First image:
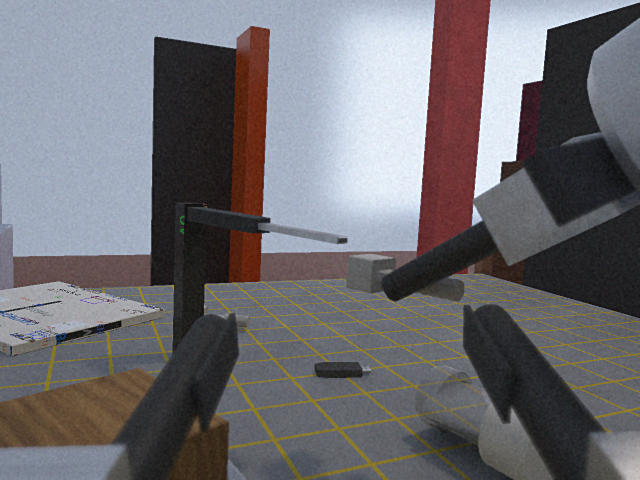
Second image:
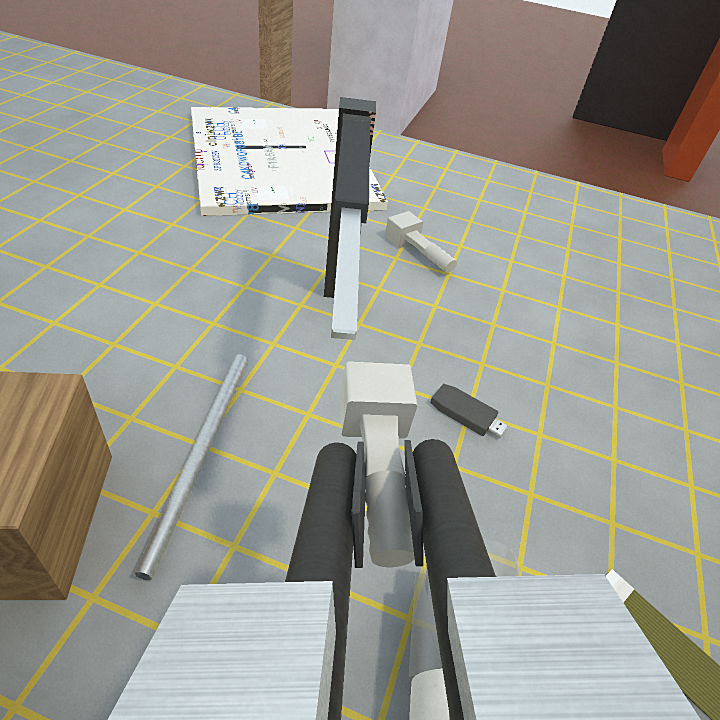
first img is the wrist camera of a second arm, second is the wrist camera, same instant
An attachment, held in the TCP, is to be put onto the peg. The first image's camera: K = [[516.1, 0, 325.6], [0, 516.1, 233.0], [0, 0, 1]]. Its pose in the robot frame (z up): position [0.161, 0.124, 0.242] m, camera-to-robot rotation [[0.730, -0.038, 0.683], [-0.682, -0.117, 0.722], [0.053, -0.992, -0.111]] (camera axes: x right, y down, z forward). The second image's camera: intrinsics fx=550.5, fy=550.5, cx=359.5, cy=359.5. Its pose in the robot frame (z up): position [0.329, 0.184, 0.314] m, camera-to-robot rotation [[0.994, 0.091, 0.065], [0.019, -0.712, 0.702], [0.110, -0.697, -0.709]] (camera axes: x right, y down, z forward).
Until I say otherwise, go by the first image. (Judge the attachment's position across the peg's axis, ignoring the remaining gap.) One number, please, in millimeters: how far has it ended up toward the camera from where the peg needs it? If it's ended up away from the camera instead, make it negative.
-13.2 mm

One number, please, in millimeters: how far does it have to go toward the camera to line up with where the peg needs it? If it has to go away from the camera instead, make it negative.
+13.2 mm

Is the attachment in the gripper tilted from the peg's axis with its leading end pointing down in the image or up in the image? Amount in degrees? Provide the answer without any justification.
down, 1 deg

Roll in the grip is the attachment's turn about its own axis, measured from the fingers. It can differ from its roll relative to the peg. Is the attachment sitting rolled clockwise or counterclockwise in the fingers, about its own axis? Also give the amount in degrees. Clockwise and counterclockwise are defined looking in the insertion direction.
clockwise, 11 deg

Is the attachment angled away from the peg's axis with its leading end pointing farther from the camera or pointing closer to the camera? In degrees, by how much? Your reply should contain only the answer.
closer, 4 deg
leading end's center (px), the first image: (359,270)
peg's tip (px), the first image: (343,240)
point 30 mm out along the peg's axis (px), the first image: (392,249)
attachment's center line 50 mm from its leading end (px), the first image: (451,289)
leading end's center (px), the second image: (374,380)
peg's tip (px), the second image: (343,335)
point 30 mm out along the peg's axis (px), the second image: (338,423)
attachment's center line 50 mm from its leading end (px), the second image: (391,544)
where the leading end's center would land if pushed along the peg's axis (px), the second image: (374,376)
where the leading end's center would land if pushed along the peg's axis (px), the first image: (356,269)

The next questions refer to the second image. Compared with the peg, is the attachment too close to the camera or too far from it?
Too far

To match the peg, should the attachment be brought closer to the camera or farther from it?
Closer
